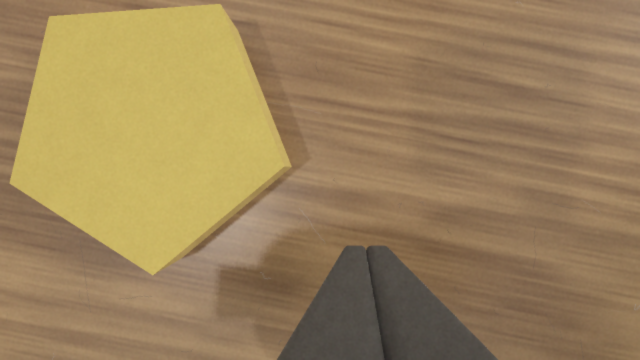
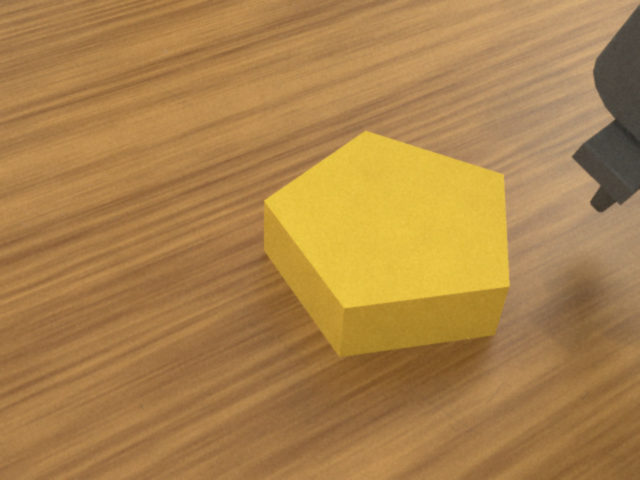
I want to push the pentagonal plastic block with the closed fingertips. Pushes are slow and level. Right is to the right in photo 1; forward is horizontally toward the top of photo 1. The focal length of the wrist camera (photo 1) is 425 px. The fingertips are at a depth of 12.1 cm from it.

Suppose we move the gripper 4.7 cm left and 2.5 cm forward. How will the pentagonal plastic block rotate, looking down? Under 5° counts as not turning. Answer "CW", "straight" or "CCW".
straight

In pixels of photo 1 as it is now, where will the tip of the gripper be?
(203, 164)

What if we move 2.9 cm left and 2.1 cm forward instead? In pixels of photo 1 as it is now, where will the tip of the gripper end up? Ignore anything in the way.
(264, 178)

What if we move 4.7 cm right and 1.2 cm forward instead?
(533, 210)

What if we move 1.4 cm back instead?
(365, 299)

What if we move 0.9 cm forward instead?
(365, 219)
